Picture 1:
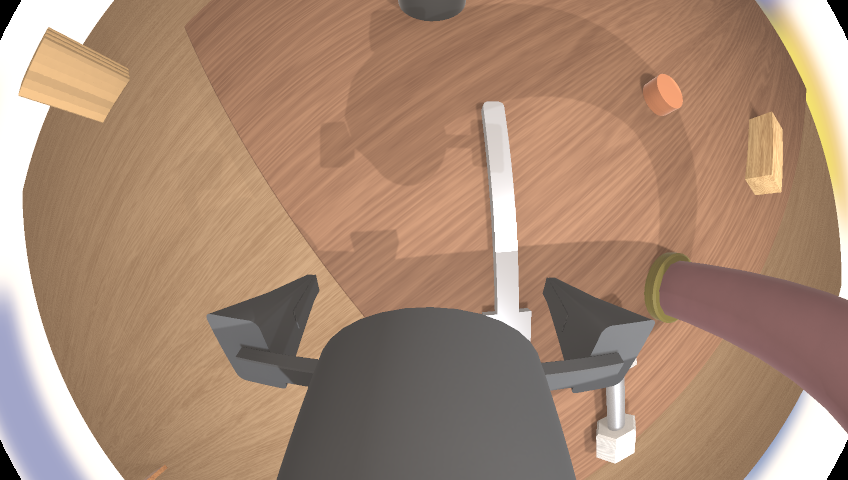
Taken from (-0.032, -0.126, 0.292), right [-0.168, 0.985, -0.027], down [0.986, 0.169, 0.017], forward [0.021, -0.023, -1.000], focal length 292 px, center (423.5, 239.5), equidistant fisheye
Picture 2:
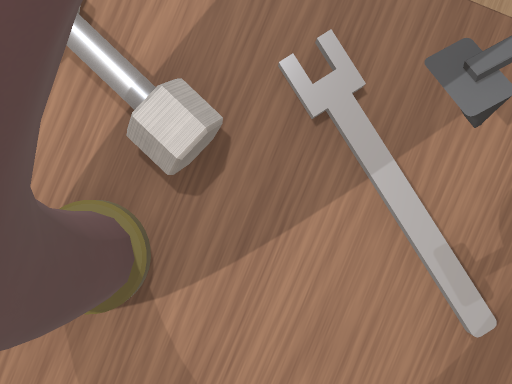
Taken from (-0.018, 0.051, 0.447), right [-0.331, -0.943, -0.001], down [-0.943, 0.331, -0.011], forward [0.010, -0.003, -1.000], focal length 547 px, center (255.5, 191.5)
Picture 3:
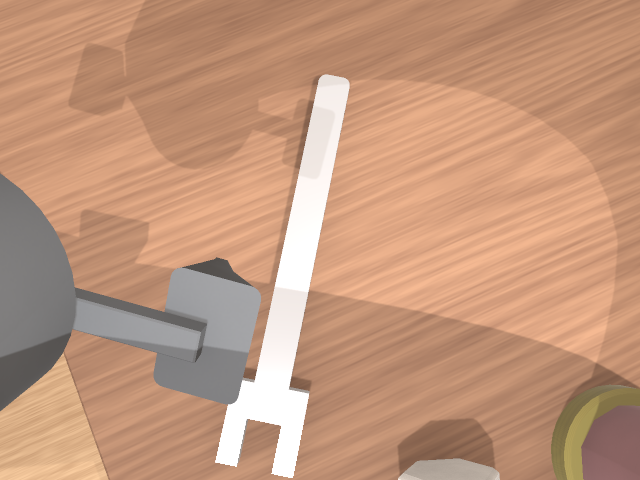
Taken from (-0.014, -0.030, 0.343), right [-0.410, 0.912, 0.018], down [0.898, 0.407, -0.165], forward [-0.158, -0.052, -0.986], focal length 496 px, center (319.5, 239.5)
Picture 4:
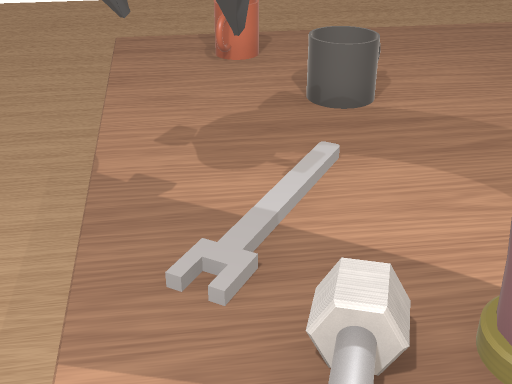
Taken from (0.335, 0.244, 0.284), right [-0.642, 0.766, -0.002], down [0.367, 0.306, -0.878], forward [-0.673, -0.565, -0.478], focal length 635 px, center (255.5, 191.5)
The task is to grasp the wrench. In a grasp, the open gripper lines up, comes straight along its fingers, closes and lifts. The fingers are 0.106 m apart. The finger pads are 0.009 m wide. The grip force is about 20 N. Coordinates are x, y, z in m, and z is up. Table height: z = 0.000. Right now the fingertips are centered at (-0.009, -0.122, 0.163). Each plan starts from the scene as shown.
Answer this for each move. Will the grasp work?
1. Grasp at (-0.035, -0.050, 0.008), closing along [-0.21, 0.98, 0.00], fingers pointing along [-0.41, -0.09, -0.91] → Yes.
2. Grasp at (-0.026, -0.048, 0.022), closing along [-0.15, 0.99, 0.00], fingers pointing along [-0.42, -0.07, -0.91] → No.
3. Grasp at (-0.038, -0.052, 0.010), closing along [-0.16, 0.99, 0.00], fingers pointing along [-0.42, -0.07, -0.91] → Yes.
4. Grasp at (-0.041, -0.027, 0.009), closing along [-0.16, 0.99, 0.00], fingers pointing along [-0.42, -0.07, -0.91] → Yes.
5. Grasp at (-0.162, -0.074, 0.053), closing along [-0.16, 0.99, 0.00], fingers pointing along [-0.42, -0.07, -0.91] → No.
